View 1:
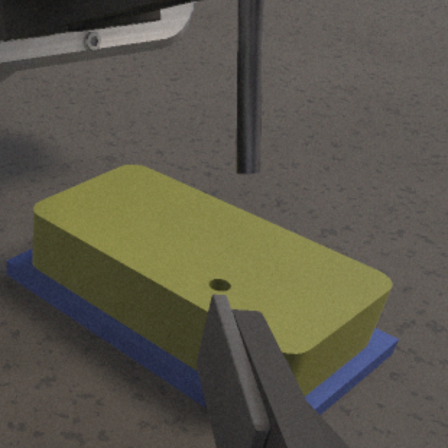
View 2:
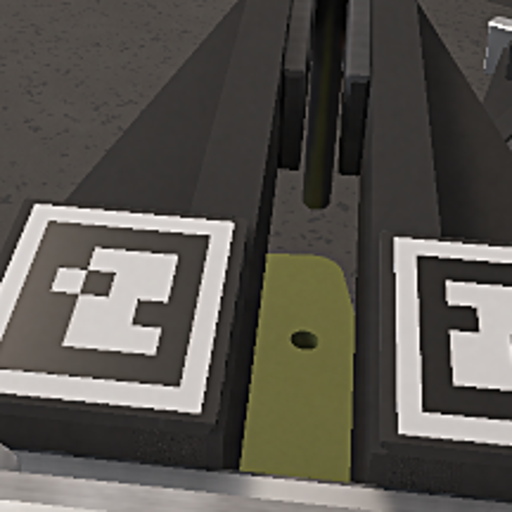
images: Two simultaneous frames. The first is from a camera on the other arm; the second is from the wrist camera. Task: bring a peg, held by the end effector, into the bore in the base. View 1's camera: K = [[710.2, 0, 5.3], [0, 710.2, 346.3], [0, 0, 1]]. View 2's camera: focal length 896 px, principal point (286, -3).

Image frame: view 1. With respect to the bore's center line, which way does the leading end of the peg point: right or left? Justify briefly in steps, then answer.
Leading end at (248, 172)
20 mm back along its center line: (250, 57)
If it were straight, that would be at (272, 63)
The difference has a component of 23.9 px left
At about 6.02 px/mm, that's 23.9 / 6.02 = 4.0 mm
Its tail end leans asin(4.0 / 20) = 12° that way, so its leading end points right
Answer: right

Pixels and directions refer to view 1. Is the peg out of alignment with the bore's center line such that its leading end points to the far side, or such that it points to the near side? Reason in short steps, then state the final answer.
If it were straight, the peg would be seen about 65° from end-on
It's seen about 79° from end-on
Its tail end leans 79 - 65 = 14° to the far side, so its leading end points to the near side
Answer: near side

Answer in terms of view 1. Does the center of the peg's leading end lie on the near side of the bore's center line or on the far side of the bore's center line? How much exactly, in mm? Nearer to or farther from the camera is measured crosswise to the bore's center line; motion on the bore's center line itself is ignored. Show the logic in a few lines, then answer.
View 1: leading end at (248, 172), bore at (219, 285)
View 2: leading end at (316, 199), bore at (304, 340)
Let g be the gap along the axis, d the offset away from view 1's camera, and s the offset to the right in view 1
s ≈ 0.6 mm
In view 1 it looks 21.6 mm out along the axis: 0.83 g + 0.55 d = 21.6
In view 2 it looks 19.8 mm out along the axis: 0.79 g - 0.41 d + 0.45 s = 19.8
Solving: g = 25.3 mm, d = 1.1 mm
Answer: 1.1 mm to the far side
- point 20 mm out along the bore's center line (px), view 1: (238, 199)
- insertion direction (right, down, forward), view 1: [0.01, 0.76, 0.64]
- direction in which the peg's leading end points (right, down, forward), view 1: [0.12, 0.91, 0.39]
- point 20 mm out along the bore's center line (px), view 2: (320, 230)
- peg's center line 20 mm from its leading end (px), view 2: (324, 97)
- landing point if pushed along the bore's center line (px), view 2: (297, 340)
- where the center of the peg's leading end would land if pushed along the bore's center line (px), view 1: (223, 282)

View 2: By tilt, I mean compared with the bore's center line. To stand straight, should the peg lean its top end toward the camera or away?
away

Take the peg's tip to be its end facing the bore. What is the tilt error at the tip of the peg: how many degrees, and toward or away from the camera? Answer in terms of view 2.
18° away from the camera
